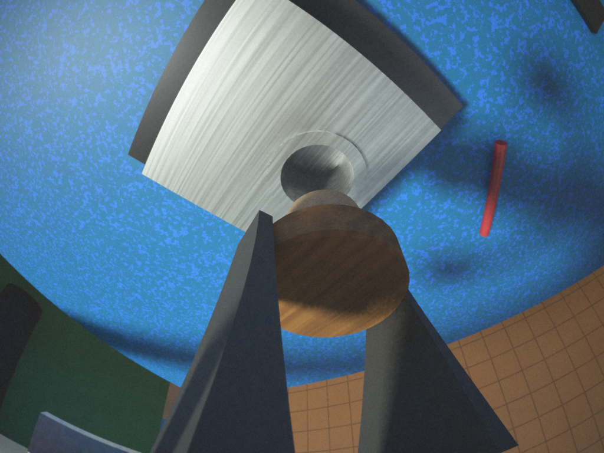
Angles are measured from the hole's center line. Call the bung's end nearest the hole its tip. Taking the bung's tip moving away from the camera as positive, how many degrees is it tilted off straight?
2°
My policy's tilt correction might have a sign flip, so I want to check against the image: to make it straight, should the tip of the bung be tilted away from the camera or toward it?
The tip should be tilted toward the camera.
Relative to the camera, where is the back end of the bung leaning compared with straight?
Toward the camera
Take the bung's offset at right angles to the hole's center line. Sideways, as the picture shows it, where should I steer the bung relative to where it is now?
Further left
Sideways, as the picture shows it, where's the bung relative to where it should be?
Too far right
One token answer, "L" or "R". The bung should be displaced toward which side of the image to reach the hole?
L
